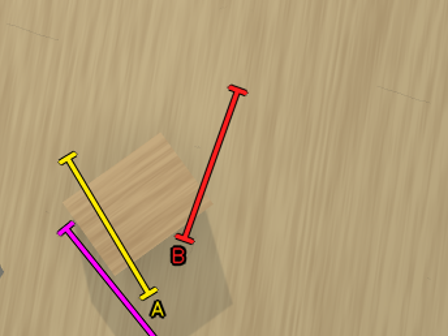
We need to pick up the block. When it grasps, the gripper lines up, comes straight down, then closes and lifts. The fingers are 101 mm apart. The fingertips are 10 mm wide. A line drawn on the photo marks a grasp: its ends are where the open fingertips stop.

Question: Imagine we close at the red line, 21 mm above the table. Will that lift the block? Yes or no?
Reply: No
